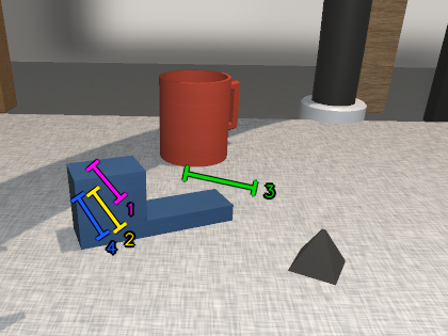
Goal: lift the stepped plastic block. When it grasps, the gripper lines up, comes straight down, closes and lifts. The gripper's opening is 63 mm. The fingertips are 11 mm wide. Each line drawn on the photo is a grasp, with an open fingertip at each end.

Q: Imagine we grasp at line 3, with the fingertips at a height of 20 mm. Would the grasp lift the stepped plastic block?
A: No.
